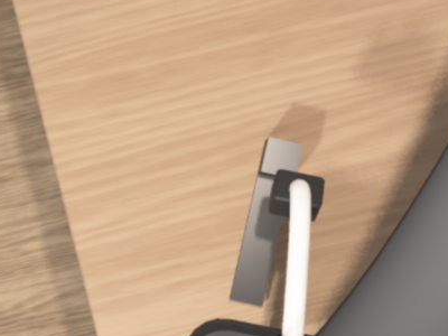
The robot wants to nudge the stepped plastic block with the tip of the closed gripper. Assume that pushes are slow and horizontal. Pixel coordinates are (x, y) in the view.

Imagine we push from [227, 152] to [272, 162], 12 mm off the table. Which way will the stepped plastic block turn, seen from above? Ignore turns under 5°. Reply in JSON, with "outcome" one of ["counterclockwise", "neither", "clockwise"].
{"outcome": "clockwise"}
